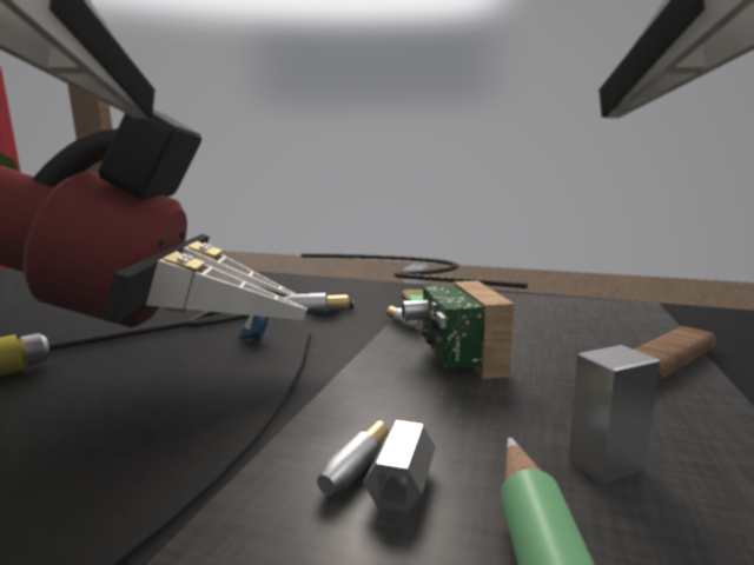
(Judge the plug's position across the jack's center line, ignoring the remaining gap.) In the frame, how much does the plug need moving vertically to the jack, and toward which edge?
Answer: 7 mm, toward the bottom edge
